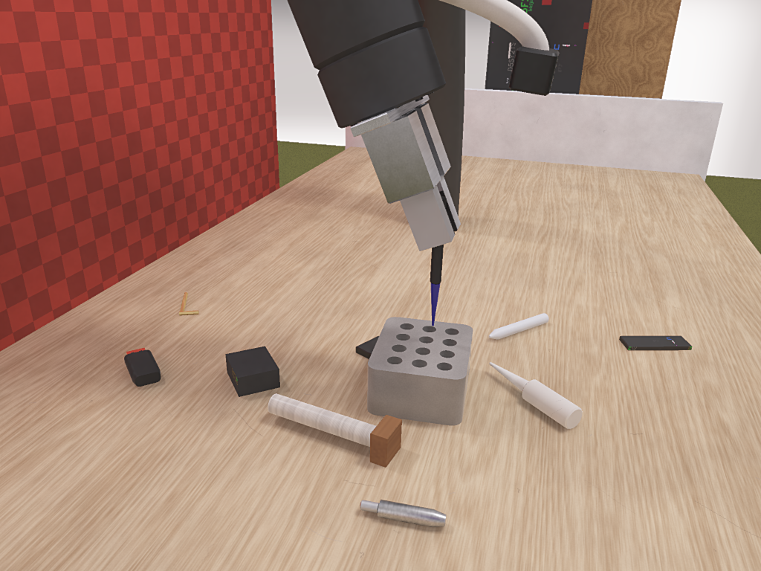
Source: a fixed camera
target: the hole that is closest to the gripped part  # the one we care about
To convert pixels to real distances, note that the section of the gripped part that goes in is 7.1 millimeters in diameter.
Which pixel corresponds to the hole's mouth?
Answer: (426, 339)

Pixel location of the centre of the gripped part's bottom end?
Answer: (432, 325)

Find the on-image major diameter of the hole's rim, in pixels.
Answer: 14

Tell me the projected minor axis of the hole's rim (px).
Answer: 7

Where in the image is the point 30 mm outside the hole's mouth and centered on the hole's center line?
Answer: (428, 303)

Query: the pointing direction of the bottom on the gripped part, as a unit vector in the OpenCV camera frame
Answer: [-0.02, 0.91, 0.40]

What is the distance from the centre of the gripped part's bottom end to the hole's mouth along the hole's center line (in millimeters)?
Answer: 12

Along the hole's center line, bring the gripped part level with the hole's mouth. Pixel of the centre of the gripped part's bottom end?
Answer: (431, 340)

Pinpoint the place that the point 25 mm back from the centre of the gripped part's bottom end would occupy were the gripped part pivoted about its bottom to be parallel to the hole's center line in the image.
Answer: (434, 294)

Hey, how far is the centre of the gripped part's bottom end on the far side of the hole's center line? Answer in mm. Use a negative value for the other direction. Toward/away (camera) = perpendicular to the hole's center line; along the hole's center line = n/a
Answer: 0

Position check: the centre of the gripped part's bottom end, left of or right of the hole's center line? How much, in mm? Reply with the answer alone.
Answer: 4 mm right

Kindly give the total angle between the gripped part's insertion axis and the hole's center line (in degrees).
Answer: 0
